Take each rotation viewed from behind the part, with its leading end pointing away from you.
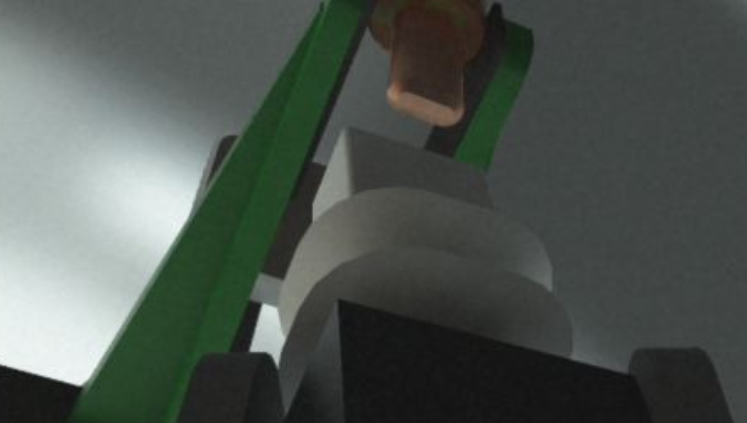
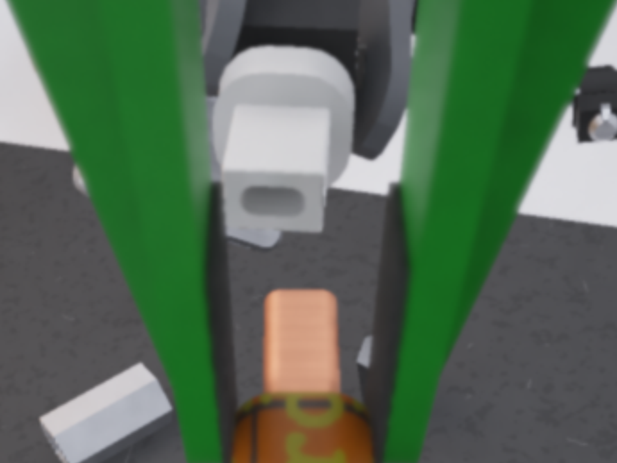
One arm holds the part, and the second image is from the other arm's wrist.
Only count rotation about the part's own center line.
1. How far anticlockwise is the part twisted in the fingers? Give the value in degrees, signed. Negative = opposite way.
-24
